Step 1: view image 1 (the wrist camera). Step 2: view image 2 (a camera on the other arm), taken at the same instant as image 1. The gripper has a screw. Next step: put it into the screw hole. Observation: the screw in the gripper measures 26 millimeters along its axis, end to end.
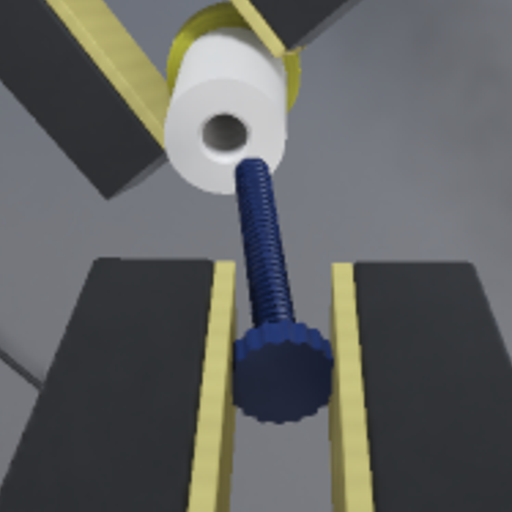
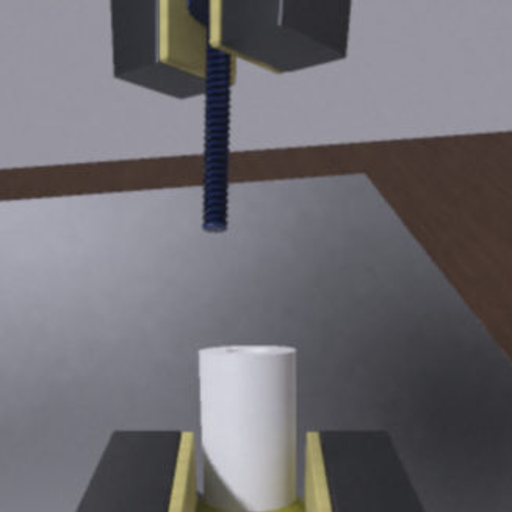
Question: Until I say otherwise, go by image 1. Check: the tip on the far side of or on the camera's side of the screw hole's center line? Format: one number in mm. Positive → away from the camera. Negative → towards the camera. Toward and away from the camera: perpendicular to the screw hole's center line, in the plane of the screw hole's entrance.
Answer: -2.2

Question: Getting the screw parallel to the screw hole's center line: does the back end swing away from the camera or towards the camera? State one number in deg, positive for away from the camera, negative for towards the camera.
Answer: -10

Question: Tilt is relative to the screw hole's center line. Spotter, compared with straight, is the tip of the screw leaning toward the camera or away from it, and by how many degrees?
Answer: Toward the camera, 10°

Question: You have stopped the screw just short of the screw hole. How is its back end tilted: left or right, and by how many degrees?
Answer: Right, 7°

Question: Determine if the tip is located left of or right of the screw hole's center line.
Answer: Right

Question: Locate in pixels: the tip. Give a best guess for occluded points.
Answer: (251, 171)

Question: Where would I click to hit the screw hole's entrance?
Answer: (224, 137)

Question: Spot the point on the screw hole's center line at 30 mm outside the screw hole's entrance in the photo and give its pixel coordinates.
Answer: (203, 283)

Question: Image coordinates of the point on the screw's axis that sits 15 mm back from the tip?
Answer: (268, 281)

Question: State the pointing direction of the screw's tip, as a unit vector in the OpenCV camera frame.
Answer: [-0.09, -0.59, 0.80]

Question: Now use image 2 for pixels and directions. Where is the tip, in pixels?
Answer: (215, 229)

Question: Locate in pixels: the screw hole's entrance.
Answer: (247, 350)

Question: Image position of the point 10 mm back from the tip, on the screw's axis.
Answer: (216, 138)

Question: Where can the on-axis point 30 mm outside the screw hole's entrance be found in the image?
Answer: (243, 64)

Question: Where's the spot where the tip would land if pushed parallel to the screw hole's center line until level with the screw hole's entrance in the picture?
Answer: (218, 350)

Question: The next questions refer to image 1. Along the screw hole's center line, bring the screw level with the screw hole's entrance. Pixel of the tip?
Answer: (255, 117)

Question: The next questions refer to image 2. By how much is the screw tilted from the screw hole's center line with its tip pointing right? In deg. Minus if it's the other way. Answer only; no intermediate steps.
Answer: -3

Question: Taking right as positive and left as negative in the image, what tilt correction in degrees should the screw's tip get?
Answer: 3°
